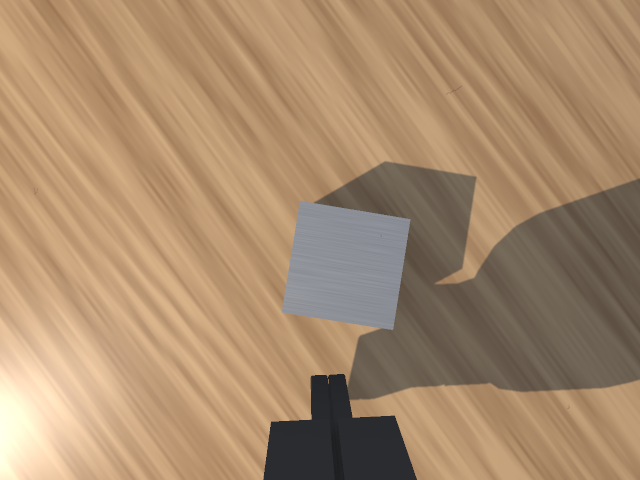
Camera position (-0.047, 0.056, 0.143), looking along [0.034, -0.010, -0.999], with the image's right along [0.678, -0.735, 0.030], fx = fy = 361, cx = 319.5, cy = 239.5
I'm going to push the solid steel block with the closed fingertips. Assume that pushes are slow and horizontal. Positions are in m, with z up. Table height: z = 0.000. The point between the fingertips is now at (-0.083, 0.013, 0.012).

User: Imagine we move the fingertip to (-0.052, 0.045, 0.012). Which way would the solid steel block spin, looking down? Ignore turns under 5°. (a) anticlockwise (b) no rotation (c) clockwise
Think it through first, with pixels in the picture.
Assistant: The push goes from (328, 401) to (321, 278).
In the picture, it goes mostly up.
The center of mass is at (342, 263).
The push's line passes left of the center of mass.
Pushing up, left of the center of mass, turns it clockwise.
Answer: c

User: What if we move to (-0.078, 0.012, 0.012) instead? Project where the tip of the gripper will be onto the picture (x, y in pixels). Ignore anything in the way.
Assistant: (340, 391)
